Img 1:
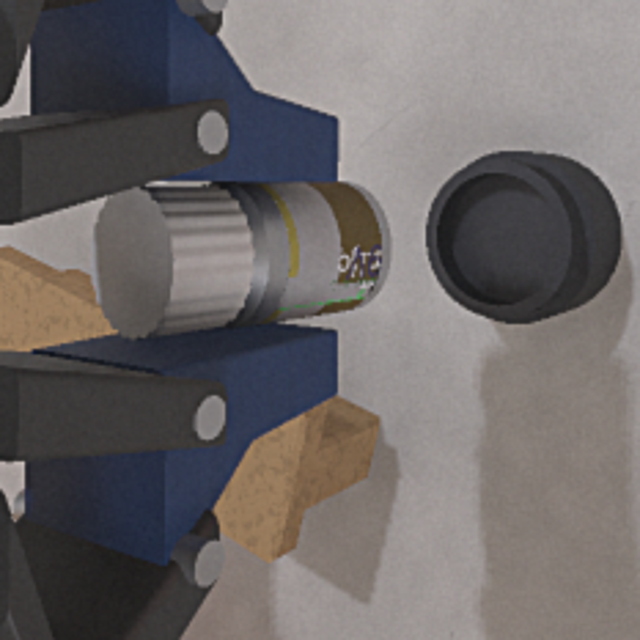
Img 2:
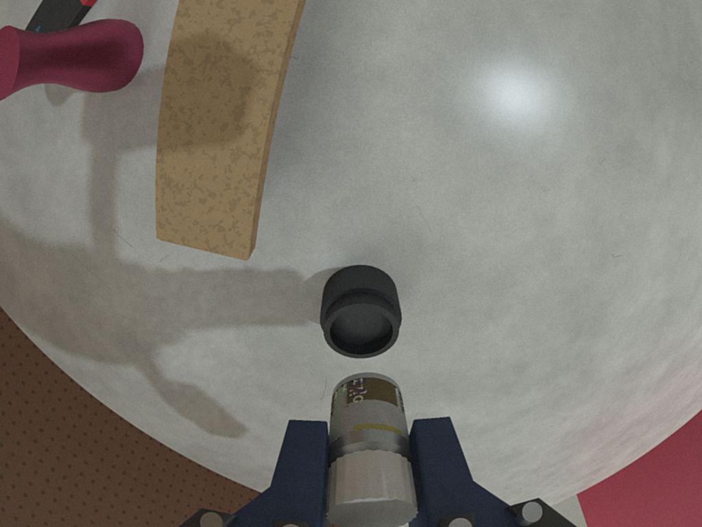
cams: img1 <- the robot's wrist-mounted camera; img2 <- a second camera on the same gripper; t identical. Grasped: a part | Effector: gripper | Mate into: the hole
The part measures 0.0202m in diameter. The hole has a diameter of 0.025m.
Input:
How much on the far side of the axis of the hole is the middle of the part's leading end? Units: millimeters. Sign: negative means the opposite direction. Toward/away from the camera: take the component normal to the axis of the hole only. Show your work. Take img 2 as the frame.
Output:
Img 2: leading end at (366, 393), hole at (361, 333)
Img 1: leading end at (352, 244), hole at (494, 238)
Let g be the gap along the axis, d the offset away from img 2's camera, and s the offset to the right in img 2
s ≈ 0.9 mm
In img 2 it looks 18.1 mm out along the axis: 0.69 g + 0.73 d = 18.1
In img 1 it looks 22.3 mm out along the axis: 0.42 g - 0.9 d - 0.08 s = 22.3
Solving: g = 35.2 mm, d = -8.4 mm
Answer: -8.4
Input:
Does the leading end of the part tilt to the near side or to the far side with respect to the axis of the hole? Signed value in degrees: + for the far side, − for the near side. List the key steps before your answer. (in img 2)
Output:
Leading end at (366, 393)
30 mm back along its center line: (370, 480)
If it were straight, that would be at (370, 488)
The difference has a component of 6.9 px to the near side
At about 1.31 px/mm, that's 6.9 / 1.31 = 5.3 mm
Its back end leans asin(5.3 / 30) = 10° that way, so its leading end points to the far side
Answer: 10
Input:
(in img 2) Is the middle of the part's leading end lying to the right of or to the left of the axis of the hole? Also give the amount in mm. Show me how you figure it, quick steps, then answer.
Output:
Leading end at (366, 393), hole at (361, 333)
Gap along the axis ≈ 35.2 mm
Pushed straight in, it lands at (363, 317)
Its miss has a component of 2.5 px right
Scale that way ≈ 2.6 px/mm
Offset = 2.5 / 2.6 = 1.0 mm
Answer: Right, 1.0 mm
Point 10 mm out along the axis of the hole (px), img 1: (471, 241)
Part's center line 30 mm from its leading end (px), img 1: (195, 256)
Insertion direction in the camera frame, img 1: [0.54, 0.02, 0.84]
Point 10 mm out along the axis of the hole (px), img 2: (362, 351)
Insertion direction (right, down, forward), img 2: [0.00, -0.51, 0.86]
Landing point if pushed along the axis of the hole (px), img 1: (454, 234)
